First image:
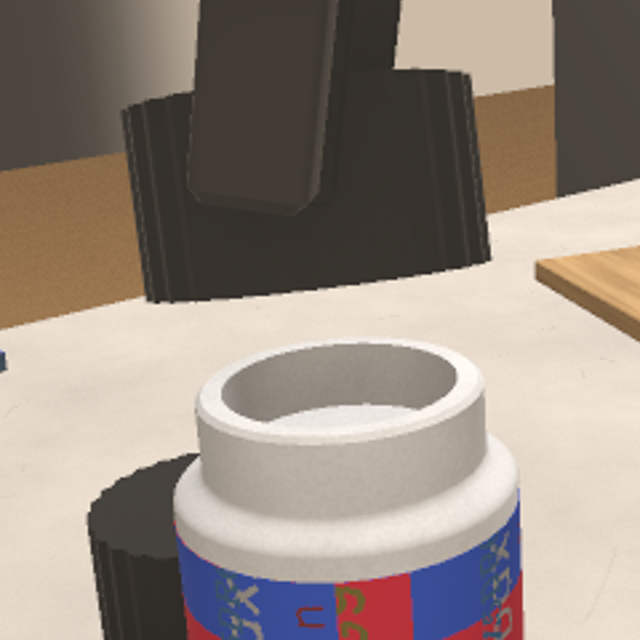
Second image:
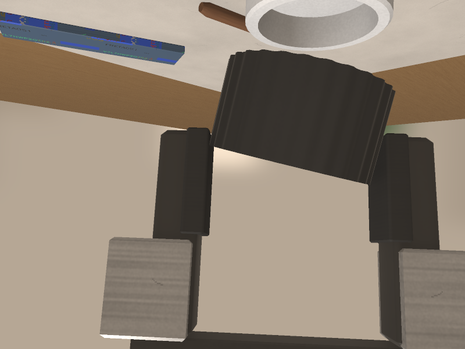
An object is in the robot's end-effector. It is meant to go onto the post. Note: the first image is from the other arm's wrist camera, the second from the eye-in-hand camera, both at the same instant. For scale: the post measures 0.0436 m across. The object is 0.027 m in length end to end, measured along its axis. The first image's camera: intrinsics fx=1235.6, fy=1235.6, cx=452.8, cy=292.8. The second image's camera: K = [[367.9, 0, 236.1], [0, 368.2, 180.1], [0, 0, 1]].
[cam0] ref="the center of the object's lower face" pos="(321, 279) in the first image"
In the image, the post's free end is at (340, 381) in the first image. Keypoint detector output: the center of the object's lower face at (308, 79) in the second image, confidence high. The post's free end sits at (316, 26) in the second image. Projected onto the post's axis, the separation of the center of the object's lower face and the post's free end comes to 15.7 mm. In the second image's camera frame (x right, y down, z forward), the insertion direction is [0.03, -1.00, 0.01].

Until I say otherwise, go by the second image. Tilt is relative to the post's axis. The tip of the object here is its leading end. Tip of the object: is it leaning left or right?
Right.
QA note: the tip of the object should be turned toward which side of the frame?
Left
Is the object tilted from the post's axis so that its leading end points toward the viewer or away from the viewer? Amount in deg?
toward, 3°
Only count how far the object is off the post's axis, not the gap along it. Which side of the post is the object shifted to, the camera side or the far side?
The far side, 1.7 mm.
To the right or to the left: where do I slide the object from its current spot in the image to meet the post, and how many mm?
To the right, 1.7 mm
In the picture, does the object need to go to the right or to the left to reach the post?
It needs to go to the right.
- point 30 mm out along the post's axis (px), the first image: (325, 187)
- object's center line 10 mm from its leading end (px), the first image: (313, 212)
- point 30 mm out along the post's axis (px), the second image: (312, 124)
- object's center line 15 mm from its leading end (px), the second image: (296, 126)
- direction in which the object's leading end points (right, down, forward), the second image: [0.24, -0.97, -0.08]
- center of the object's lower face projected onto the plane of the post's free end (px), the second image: (310, 28)
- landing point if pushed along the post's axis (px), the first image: (329, 378)
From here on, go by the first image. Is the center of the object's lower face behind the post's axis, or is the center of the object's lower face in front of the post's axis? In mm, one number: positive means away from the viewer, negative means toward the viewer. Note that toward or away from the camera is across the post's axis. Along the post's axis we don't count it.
1.7
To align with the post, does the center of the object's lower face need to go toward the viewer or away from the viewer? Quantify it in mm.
toward, 1.7 mm
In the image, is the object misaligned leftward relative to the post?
Yes
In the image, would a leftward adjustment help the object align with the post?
No
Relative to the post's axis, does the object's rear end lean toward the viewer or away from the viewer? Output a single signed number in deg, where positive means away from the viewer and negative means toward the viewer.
13
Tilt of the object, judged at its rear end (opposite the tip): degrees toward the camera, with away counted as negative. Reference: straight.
-13°
